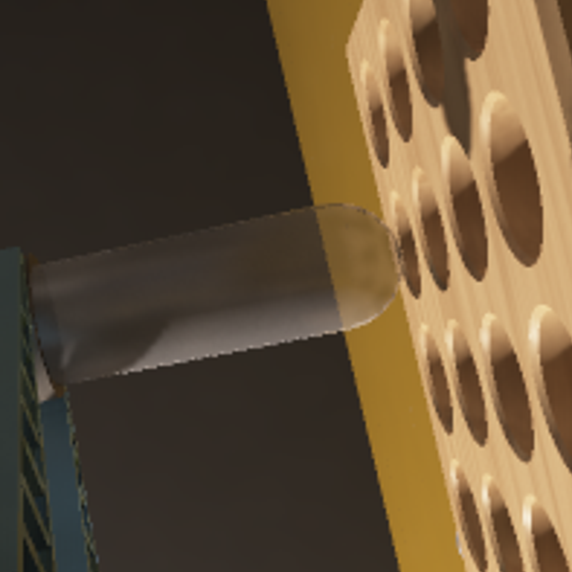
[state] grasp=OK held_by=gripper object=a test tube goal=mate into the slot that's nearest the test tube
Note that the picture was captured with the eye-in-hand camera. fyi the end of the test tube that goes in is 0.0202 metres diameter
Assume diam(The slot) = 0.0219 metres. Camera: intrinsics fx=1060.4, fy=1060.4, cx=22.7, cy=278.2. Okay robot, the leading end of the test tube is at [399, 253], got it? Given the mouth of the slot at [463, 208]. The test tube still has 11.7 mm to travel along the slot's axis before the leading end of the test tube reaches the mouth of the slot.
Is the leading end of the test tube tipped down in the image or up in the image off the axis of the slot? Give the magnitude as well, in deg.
0°

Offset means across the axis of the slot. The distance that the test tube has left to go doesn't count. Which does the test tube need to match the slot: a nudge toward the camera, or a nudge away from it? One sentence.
It needs a nudge away from the camera.

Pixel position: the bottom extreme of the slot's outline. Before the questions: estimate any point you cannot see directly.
[477, 275]

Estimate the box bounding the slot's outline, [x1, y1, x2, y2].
[442, 141, 485, 275]

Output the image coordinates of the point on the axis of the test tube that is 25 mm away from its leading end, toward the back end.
[239, 286]

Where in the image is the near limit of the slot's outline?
[480, 203]

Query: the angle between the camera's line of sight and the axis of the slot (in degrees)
77

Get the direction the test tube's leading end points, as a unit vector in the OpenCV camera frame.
[0.96, -0.21, -0.17]

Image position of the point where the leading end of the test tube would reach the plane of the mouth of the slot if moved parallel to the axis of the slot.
[477, 237]

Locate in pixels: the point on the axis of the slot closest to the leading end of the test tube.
[387, 224]
